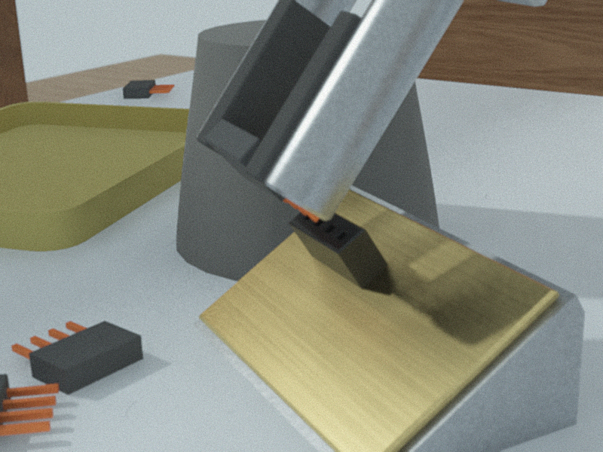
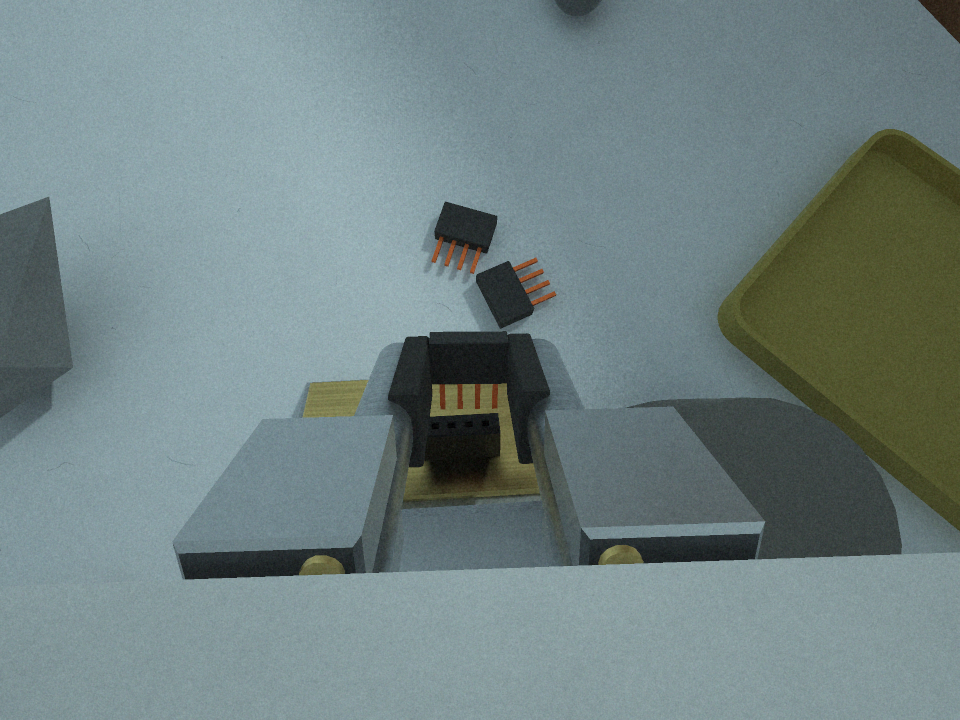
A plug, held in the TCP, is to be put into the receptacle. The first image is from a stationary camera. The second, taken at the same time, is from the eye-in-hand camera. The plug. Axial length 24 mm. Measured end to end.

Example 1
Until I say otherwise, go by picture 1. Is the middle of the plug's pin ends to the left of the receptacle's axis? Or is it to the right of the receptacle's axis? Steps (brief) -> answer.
Leading end at (301, 208), receptacle at (324, 225)
Gap along the axis ≈ 5.5 mm
Pushed straight in, it lands at (313, 226)
Its miss has a component of 9.9 px left
Scale that way ≈ 4.43 px/mm
Offset = 9.9 / 4.43 = 2.2 mm
Final answer: left

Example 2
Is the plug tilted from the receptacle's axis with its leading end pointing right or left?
right

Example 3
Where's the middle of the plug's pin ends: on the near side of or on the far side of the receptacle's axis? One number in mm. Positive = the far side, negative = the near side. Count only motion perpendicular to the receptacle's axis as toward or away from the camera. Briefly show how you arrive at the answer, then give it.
Picture 1: leading end at (301, 208), receptacle at (324, 225)
Picture 2: leading end at (468, 407), receptacle at (460, 424)
Let g be the gap along the axis, d the offset away from picture 1's camera, and s the offset to the right in picture 1
s ≈ -2.2 mm
In picture 1 it looks 5.9 mm out along the axis: 0.86 g + 0.52 d = 5.9
In picture 2 it looks 2.7 mm across the axis (right is positive): 0.97 d - 0.24 s = 2.7
Solving: g = 5.5 mm, d = 2.2 mm
Final answer: 2.2

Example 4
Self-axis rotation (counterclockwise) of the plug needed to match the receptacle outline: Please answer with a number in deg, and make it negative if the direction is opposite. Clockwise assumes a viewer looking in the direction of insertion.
2

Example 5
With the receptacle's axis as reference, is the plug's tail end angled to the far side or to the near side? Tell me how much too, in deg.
1 degree to the near side
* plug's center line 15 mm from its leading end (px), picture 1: (258, 166)
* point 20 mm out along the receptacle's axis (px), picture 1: (279, 158)
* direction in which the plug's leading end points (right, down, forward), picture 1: [0.62, 0.60, 0.51]
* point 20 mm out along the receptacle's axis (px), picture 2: (458, 377)
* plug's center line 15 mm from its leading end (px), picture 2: (468, 365)
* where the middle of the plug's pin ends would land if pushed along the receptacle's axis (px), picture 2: (469, 419)
